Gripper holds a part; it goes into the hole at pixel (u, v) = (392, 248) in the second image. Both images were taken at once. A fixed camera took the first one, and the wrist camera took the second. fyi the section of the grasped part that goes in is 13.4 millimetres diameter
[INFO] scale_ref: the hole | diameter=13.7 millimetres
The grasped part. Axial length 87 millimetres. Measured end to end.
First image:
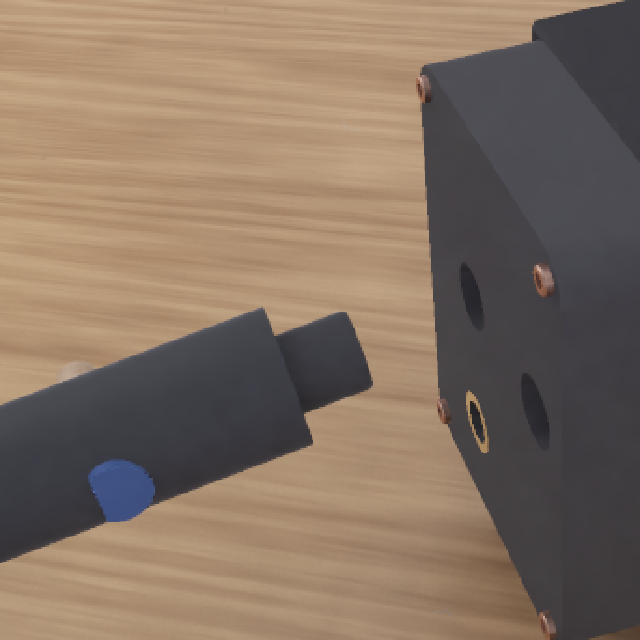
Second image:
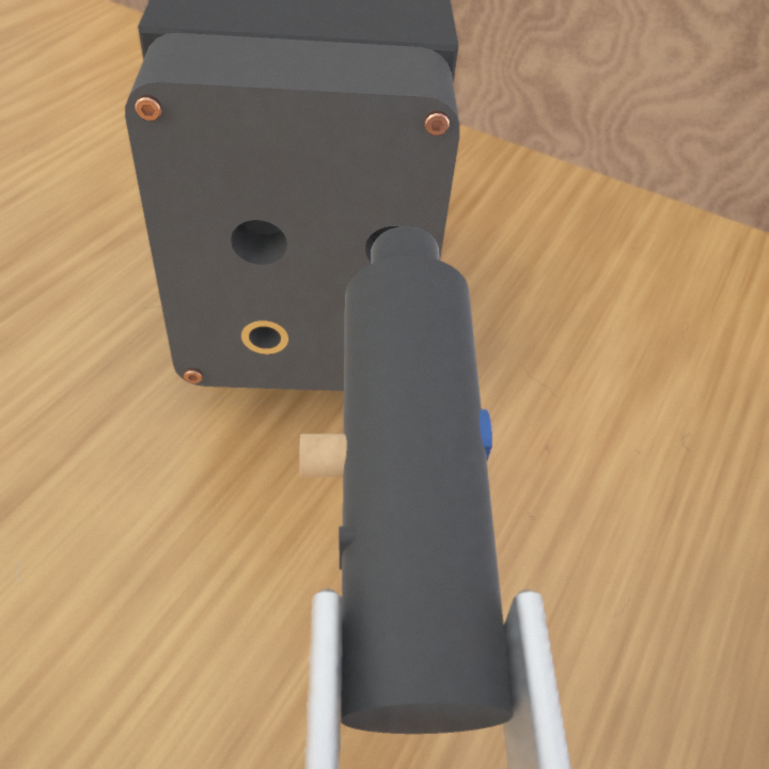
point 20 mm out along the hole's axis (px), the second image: (395, 303)
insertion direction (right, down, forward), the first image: [0.97, -0.22, 0.14]
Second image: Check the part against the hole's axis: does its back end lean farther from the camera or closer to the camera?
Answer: farther
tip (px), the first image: (359, 348)
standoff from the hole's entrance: 30 mm
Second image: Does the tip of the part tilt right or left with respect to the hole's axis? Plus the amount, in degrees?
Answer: 0 degrees
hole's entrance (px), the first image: (535, 411)
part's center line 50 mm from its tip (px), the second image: (415, 477)
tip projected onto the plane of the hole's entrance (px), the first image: (532, 305)
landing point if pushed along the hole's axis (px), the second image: (399, 165)
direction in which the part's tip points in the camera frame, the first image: [0.94, -0.34, 0.06]
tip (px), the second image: (404, 249)
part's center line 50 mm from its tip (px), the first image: (68, 457)
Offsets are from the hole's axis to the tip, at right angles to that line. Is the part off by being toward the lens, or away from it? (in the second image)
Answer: Toward the lens, 24 mm.
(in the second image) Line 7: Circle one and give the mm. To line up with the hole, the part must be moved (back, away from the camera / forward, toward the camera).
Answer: Back, away from the camera, 24 mm
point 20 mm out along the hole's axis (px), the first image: (425, 439)
